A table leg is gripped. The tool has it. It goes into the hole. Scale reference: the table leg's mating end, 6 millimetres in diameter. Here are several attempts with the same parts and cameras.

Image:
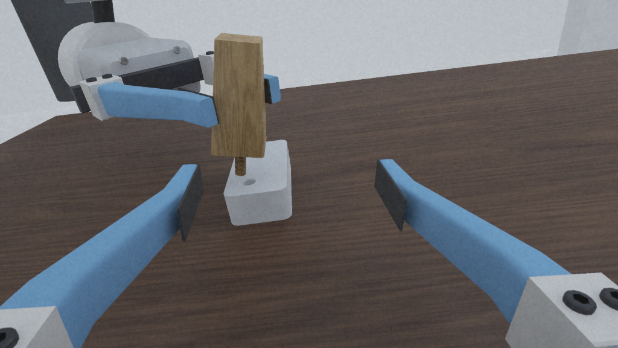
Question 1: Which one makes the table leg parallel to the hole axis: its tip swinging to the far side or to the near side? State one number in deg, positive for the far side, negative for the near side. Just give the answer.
-5

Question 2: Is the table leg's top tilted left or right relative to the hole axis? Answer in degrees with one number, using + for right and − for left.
11

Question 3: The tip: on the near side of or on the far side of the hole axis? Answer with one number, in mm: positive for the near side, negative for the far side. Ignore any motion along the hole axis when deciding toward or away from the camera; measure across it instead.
-1

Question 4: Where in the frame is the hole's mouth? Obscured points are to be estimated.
(248, 181)

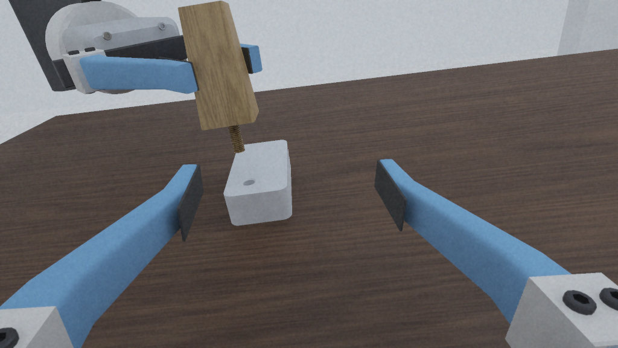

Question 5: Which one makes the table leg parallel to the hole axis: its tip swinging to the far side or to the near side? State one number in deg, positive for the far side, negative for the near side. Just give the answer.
5

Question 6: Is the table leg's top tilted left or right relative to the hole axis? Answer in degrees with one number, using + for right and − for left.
-1

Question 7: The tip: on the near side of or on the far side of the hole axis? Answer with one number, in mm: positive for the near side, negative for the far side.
-1

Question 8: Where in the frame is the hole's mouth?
(248, 181)

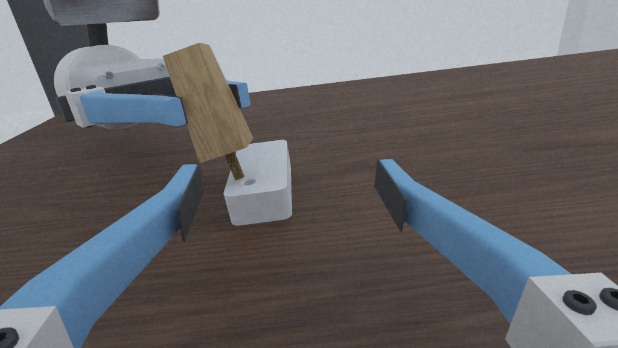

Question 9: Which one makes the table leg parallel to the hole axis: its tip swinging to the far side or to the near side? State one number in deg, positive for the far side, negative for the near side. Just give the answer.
13

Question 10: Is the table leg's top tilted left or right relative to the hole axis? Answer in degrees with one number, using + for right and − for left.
-9

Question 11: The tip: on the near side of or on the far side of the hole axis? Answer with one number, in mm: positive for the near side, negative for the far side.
-2

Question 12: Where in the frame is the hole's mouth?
(248, 181)

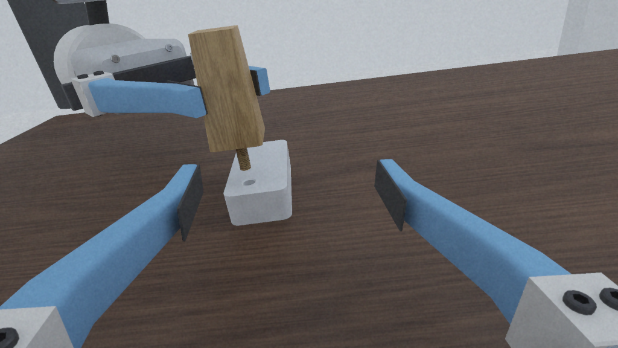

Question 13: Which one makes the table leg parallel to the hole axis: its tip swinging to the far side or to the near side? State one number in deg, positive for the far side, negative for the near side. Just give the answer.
0

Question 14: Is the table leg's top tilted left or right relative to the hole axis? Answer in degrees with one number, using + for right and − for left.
0

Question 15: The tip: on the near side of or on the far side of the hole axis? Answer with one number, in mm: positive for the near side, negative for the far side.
0

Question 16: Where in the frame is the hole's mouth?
(248, 181)
